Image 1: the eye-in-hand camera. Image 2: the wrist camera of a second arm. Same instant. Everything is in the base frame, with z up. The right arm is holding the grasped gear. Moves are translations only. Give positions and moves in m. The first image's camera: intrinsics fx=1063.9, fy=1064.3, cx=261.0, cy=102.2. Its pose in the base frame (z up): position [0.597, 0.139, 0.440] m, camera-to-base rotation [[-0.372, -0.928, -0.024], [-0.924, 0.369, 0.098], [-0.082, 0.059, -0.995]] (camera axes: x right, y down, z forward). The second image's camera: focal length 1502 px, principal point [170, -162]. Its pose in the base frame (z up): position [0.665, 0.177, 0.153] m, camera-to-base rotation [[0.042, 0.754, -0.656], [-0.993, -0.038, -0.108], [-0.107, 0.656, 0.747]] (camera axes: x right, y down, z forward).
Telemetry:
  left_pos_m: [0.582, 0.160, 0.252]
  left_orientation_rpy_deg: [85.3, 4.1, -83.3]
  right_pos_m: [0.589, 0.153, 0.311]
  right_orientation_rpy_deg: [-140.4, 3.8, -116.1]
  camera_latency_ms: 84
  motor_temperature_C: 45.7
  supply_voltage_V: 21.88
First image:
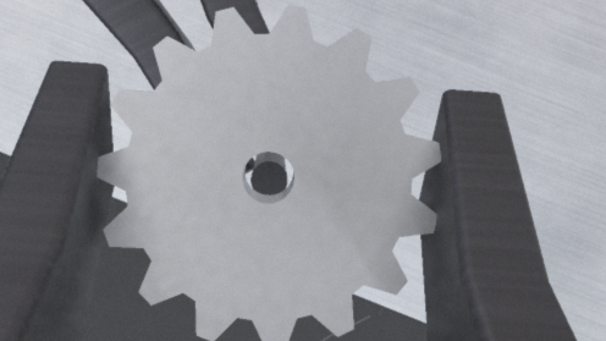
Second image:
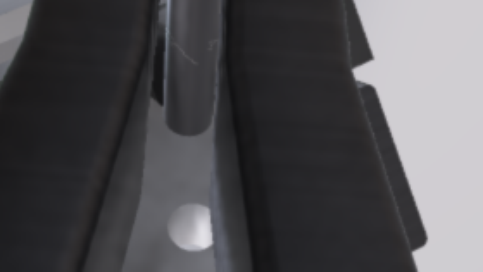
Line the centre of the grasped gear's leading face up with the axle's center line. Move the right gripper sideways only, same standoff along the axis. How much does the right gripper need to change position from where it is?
[-0.002, 0.001, 0.000]
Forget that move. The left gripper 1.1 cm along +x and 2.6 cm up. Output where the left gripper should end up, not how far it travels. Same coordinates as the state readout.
[0.593, 0.160, 0.278]
